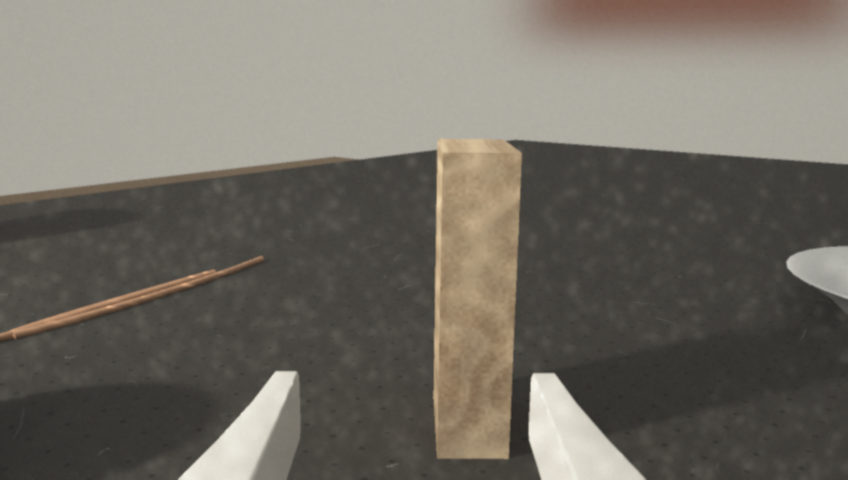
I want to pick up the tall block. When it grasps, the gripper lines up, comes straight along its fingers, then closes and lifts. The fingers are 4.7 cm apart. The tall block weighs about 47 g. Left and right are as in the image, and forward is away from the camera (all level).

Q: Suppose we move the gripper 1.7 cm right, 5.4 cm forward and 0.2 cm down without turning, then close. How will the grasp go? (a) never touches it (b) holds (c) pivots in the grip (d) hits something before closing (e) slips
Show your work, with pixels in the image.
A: Open fingertips: [394, 321] and [562, 322]
Their height above the table: 4.3 cm
Way in: clear.
Between the pads: nothing. They close 0.2 cm short of it.
Answer: a
